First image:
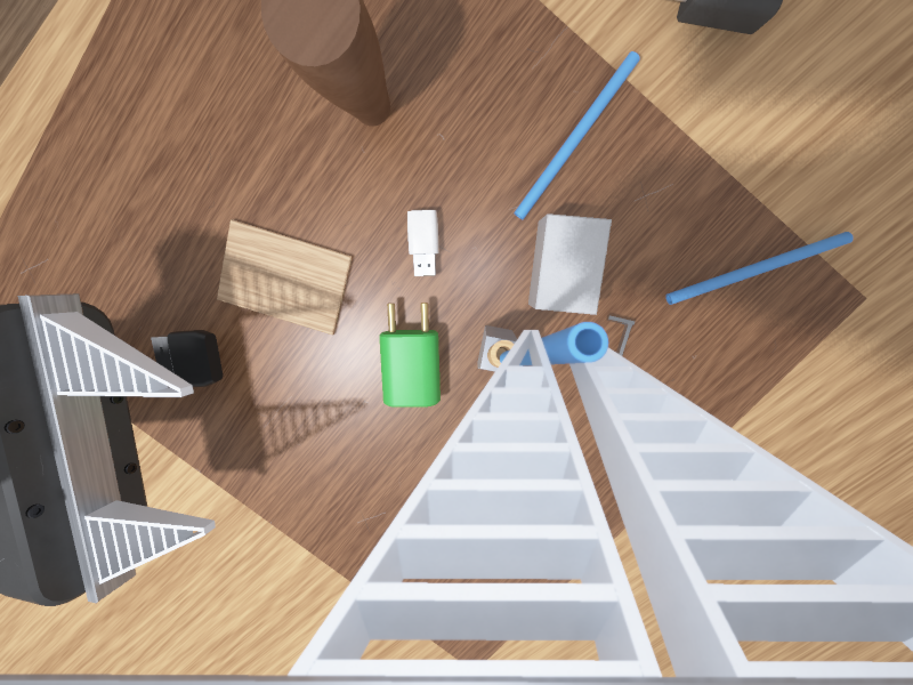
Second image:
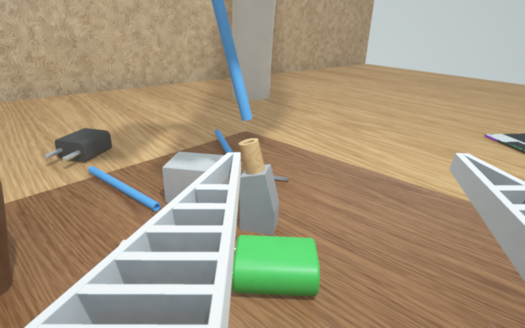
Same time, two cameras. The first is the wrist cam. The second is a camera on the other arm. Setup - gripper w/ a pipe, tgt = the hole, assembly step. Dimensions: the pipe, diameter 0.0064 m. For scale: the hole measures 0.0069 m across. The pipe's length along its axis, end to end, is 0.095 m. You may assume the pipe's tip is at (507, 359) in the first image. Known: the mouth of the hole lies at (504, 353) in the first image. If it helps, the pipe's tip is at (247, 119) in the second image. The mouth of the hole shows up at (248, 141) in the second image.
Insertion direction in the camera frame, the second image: [0.22, 0.92, 0.33]
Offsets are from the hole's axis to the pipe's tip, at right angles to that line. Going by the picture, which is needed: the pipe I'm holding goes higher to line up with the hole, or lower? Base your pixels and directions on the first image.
higher
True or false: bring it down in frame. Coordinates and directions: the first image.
False
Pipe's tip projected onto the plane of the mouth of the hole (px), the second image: (252, 140)
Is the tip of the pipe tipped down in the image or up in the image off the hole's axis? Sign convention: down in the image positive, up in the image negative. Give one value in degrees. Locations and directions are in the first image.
0.4
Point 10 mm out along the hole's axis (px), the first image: (507, 353)
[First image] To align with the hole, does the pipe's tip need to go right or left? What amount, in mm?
0 mm
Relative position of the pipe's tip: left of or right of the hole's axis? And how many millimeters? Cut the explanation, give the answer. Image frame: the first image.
0 mm
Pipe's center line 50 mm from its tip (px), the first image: (531, 354)
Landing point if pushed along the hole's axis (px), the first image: (503, 359)
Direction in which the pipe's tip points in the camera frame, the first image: [0.00, 0.07, 1.00]
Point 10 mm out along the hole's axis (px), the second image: (244, 125)
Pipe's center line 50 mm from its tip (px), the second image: (225, 30)
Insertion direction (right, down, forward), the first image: [0.01, 0.06, 1.00]
